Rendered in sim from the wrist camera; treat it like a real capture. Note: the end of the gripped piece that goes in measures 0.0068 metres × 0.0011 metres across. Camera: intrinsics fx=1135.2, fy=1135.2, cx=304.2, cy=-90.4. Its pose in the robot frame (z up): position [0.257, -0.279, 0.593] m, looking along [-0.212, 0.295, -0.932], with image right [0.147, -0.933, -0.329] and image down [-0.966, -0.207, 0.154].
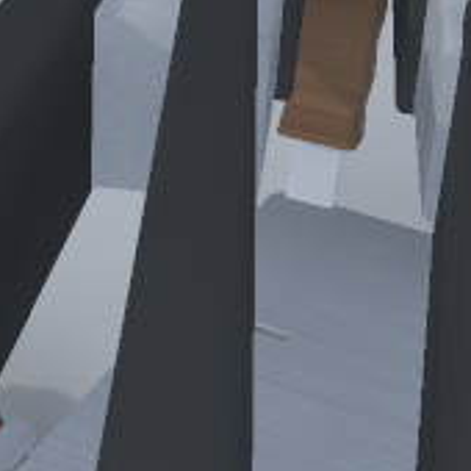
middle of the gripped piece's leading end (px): [308, 201]
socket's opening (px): [265, 329]
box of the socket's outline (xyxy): [242, 319, 289, 340]
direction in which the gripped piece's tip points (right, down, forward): [-0.17, 0.98, 0.12]
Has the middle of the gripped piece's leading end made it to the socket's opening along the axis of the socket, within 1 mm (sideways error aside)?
no
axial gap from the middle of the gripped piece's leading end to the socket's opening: 26.5 mm
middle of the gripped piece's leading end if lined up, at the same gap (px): [291, 168]
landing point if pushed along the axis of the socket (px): [281, 370]
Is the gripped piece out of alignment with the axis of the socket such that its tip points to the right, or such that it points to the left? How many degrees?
left, 1°
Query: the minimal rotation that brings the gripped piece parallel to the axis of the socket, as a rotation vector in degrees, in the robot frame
[0, -5, -1]
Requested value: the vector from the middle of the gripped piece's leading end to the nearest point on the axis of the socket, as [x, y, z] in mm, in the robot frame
[0.0, 5.6, -8.2]
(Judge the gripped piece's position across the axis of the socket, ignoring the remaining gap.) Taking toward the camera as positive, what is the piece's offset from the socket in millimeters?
9.4 mm
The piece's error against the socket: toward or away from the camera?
Toward
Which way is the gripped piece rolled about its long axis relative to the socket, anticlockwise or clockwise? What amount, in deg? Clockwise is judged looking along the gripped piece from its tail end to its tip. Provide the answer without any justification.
anticlockwise, 5°
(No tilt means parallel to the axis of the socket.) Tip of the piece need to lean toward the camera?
No
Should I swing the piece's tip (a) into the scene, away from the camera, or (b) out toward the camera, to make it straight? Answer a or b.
a
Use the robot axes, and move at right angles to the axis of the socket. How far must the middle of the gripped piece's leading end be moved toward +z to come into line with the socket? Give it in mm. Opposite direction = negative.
-8.2
